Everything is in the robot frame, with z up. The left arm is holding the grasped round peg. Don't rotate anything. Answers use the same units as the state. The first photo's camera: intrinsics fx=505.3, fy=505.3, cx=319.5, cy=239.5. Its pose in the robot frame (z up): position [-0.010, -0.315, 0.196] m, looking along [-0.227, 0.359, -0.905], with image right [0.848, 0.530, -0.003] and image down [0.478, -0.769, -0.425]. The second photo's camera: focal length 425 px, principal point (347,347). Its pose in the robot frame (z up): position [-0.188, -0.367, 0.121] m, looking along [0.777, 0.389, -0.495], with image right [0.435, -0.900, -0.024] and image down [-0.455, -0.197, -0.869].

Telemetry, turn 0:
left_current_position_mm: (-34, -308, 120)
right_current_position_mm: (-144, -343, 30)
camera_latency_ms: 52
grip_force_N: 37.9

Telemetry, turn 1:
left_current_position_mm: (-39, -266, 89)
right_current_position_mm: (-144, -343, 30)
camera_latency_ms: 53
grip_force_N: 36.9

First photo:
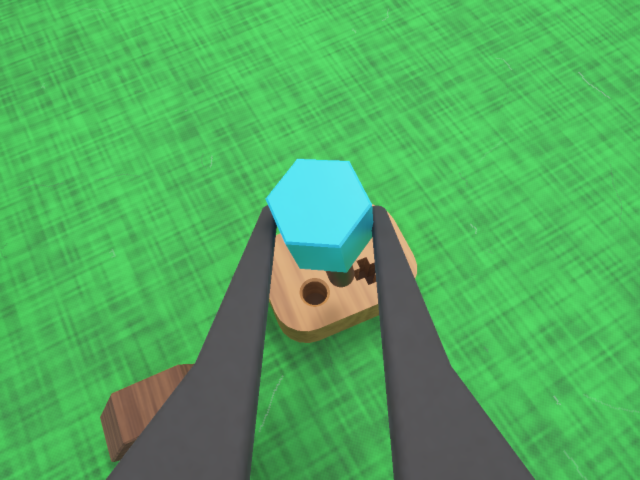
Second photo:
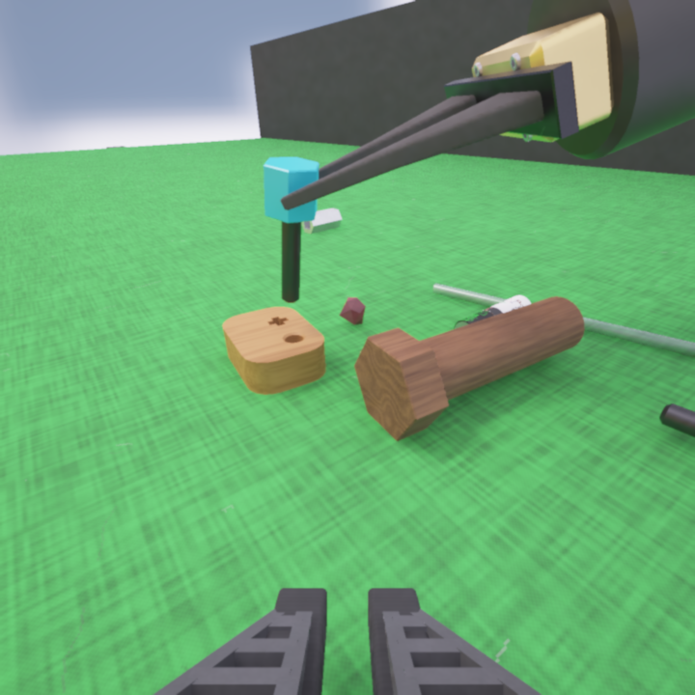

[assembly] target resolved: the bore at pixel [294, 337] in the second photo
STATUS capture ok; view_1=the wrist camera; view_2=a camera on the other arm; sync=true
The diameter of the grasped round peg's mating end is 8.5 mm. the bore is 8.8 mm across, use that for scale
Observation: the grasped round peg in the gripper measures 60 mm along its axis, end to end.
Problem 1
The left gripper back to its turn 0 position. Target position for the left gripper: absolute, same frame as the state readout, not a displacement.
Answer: (-34, -308, 120)
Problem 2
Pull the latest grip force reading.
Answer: 36.9 N
